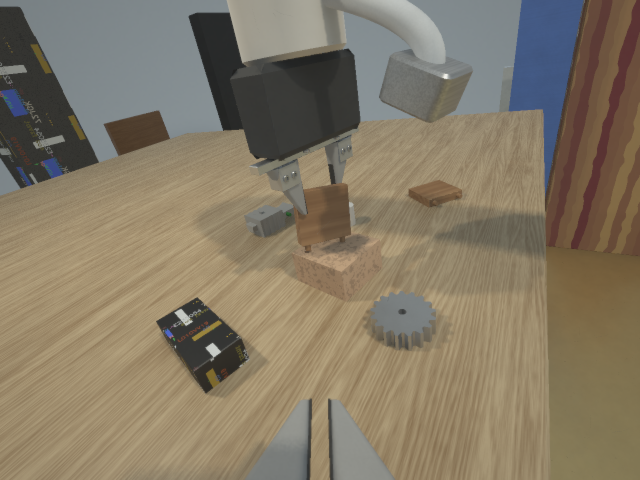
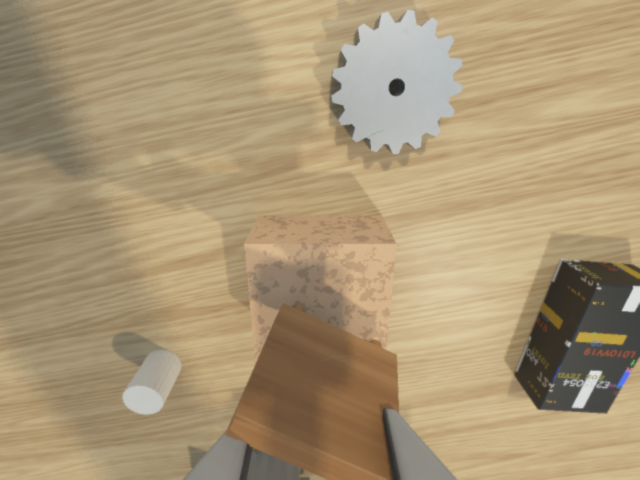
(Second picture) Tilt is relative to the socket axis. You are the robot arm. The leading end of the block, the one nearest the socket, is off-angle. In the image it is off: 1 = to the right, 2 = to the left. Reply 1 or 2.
1

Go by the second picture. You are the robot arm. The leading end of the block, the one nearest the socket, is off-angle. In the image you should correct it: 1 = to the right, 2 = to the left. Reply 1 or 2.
2

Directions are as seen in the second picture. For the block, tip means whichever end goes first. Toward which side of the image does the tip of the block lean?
Right

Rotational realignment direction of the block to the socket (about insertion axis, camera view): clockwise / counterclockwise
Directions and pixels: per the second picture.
counterclockwise

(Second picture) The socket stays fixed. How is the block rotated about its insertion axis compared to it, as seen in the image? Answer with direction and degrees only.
clockwise 24 degrees

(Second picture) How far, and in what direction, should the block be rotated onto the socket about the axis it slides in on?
24 degrees counterclockwise

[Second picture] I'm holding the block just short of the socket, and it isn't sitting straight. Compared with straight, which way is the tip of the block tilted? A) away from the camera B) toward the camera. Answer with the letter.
B

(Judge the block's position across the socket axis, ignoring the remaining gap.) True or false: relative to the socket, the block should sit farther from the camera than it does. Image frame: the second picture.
True

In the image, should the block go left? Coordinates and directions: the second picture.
Yes

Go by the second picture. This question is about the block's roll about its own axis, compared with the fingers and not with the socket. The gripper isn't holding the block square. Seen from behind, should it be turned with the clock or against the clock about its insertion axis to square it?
It should be turned against the clock.

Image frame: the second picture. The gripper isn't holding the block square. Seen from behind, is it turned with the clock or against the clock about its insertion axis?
It's turned with the clock.

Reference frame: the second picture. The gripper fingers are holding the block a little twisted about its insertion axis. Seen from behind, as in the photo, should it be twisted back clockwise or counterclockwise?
Counterclockwise
